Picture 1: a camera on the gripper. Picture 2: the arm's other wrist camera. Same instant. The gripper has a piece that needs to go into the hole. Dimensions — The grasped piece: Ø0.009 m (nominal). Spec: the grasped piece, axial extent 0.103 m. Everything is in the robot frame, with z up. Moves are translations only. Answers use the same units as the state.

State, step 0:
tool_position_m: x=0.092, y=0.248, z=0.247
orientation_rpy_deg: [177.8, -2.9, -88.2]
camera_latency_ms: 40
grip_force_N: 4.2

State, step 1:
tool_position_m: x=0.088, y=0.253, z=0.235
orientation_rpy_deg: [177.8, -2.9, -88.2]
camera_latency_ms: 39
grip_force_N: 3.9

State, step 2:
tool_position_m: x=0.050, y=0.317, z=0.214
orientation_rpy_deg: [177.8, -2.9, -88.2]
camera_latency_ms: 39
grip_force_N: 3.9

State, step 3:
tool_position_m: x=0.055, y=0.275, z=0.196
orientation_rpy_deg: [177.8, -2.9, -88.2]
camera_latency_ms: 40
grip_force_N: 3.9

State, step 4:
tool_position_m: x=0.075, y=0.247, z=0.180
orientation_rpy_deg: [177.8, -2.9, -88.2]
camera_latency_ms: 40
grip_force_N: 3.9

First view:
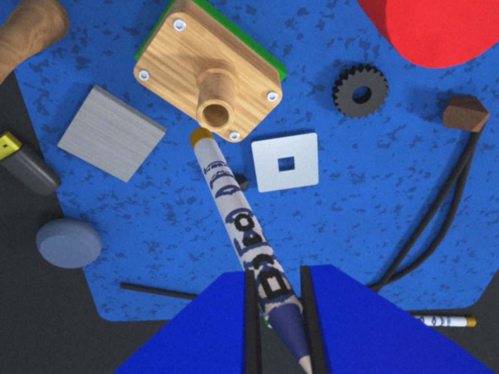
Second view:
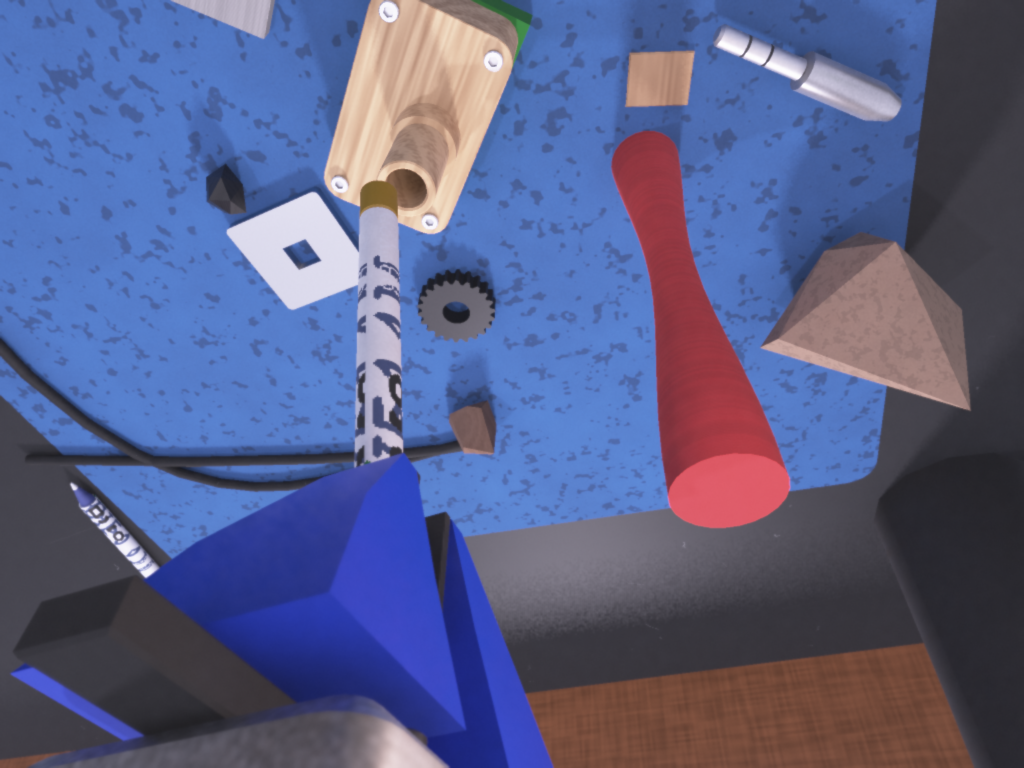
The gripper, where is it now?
x=0.075, y=0.247, z=0.180
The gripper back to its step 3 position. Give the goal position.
x=0.055, y=0.275, z=0.196
